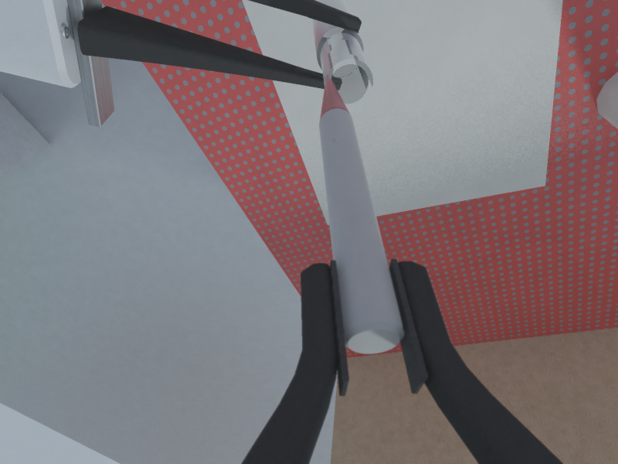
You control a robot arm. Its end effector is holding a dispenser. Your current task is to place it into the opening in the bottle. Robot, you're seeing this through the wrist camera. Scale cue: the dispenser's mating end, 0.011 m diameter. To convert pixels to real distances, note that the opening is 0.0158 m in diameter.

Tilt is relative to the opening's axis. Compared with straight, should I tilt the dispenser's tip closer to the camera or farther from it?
Farther from the camera.

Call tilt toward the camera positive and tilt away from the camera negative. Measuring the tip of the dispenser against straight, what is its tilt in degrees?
+2°

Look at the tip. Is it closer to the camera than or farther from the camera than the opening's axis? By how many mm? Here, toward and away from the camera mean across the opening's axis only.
5 mm closer

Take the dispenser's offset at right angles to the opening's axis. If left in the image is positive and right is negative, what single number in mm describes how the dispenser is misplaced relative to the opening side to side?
+7 mm
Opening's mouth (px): (349, 84)
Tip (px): (328, 79)
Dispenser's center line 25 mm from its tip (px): (333, 110)
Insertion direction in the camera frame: [-0.03, -0.70, 0.71]
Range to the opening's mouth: 15.6 cm
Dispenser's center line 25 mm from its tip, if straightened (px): (333, 107)
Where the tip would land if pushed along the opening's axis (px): (328, 78)
